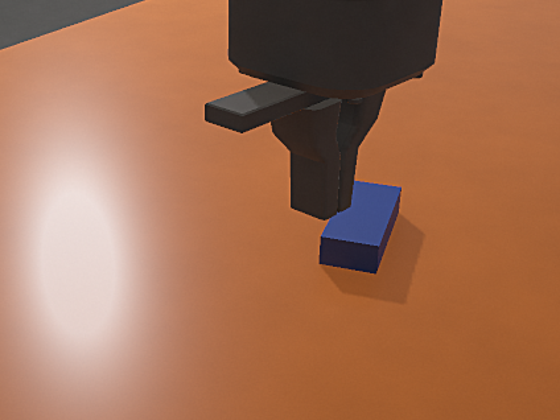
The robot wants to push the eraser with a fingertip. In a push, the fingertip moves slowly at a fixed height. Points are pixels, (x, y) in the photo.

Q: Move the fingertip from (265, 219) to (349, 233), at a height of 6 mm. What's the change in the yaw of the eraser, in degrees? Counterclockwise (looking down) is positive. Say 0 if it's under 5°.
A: 26
